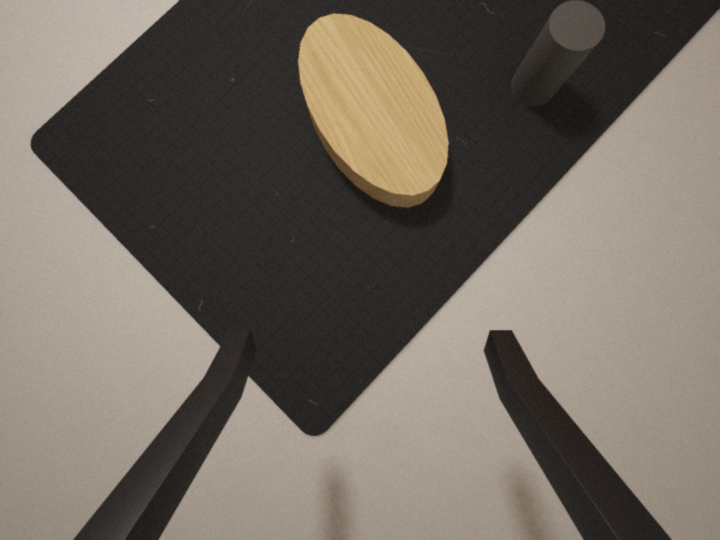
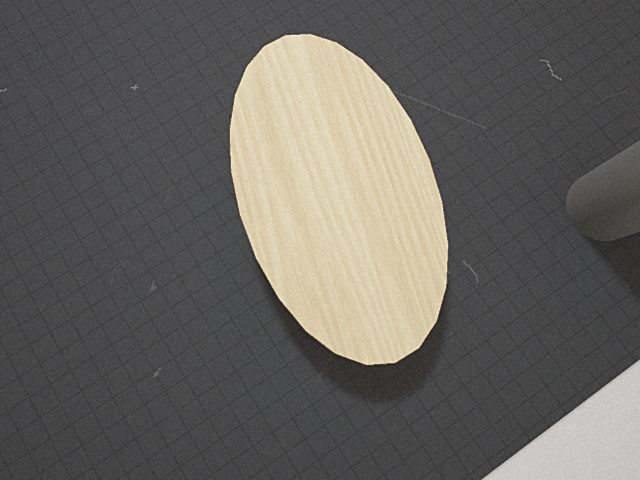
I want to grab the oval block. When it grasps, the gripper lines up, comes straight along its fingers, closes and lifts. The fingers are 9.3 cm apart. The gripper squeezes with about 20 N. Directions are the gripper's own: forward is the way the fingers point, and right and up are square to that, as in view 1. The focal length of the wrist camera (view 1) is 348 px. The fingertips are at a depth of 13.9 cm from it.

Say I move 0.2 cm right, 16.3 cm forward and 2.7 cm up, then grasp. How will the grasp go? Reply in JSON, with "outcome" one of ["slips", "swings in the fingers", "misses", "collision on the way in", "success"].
{"outcome": "collision on the way in"}

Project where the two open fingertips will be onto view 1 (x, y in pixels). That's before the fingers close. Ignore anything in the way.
(307, 139) and (436, 138)
